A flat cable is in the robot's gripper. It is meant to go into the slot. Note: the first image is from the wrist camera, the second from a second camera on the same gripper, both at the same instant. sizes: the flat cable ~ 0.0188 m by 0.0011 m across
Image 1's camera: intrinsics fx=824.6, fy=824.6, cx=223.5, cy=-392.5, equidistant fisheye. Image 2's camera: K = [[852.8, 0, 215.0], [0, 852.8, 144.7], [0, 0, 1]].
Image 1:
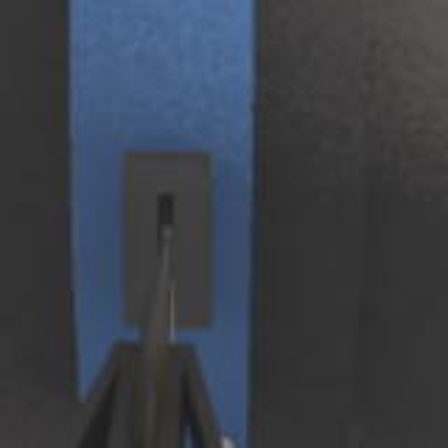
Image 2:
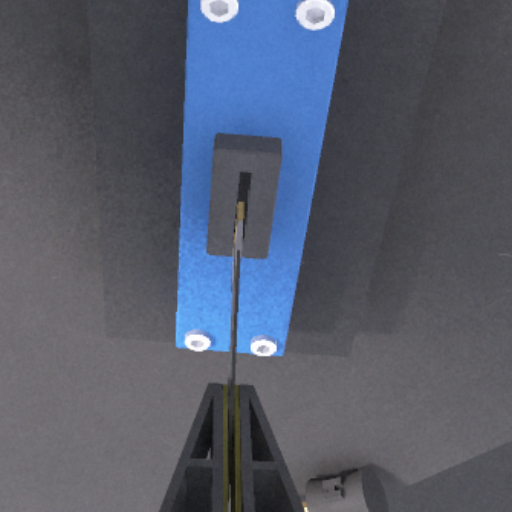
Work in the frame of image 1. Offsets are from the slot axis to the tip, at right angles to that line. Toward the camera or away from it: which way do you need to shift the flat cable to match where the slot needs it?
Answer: Toward
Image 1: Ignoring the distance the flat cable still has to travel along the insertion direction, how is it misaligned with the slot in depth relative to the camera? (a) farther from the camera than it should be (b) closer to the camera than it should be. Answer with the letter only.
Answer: a
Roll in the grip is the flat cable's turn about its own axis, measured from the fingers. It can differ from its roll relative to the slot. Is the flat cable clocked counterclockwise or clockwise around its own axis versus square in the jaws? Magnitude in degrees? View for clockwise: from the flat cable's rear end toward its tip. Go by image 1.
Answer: 0°
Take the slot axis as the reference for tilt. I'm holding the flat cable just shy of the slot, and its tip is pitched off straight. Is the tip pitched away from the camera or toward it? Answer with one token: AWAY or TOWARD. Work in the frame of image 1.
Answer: AWAY
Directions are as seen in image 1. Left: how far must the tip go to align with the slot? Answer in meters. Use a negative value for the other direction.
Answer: +0.0007
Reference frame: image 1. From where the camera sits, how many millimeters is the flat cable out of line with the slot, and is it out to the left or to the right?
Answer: 0.7 mm, to the right
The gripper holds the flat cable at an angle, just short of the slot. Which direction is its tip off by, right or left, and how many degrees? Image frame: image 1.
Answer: Right, 2 degrees
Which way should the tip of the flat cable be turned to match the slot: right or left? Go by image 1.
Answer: Left
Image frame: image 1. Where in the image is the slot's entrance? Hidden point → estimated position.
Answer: [166, 251]
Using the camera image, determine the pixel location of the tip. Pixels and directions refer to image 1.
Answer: [169, 283]
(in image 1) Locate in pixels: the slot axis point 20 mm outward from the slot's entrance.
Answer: [162, 315]
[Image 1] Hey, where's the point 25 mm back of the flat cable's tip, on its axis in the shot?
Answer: [160, 334]
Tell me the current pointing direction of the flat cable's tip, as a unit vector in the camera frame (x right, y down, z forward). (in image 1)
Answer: [-0.02, 0.53, 0.85]
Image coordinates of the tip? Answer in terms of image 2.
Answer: [238, 225]
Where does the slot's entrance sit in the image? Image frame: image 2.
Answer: [241, 208]
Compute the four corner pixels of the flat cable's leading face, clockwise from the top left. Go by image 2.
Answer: [238, 201], [244, 202], [238, 247], [233, 247]
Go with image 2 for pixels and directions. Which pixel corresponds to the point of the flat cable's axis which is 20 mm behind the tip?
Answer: [233, 322]
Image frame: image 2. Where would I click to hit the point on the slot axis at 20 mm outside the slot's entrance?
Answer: [237, 286]
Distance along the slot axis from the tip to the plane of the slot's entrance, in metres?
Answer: 0.0068 m
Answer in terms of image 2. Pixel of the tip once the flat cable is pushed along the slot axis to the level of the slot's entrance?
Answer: [239, 200]
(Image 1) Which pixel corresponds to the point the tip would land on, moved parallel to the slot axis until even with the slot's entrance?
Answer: [170, 263]
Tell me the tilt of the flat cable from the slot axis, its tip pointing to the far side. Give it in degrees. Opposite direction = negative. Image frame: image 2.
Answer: -14
